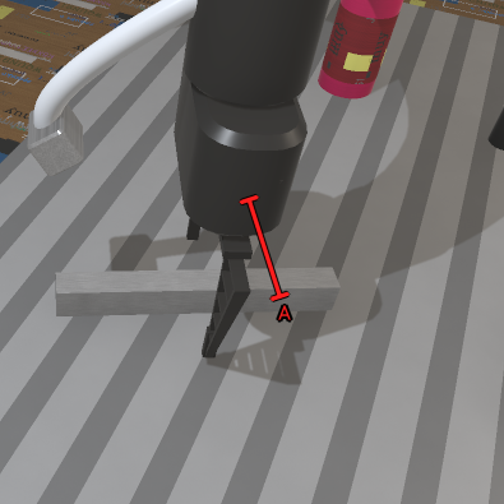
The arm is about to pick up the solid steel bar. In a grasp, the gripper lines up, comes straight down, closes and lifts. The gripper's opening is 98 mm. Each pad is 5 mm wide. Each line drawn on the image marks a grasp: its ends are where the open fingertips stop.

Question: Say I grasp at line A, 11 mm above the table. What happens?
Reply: A finger hits the solid steel bar on the way in.
